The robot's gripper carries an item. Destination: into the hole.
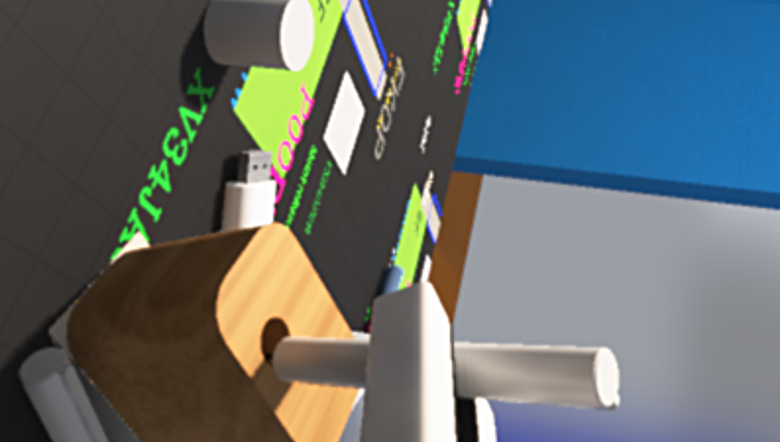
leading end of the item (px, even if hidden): (287, 358)
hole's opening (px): (276, 341)
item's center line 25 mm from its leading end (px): (379, 364)
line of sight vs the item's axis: 43°
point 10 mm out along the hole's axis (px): (316, 337)
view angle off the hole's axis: 52°
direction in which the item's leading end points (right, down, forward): [-0.82, 0.13, 0.55]

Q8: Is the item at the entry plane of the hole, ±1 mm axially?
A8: yes
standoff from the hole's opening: 1 mm
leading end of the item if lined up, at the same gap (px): (279, 341)
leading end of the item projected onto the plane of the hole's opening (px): (283, 359)

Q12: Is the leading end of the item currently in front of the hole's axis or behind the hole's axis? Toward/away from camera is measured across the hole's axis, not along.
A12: behind

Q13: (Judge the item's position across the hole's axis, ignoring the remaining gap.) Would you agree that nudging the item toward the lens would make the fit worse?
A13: No

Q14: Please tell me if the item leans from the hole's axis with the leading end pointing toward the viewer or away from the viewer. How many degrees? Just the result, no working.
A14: away, 9°

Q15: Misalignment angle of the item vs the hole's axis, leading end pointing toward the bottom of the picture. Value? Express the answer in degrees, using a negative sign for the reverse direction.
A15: -6

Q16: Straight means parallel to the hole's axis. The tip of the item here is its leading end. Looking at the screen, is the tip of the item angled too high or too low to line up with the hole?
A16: Too high
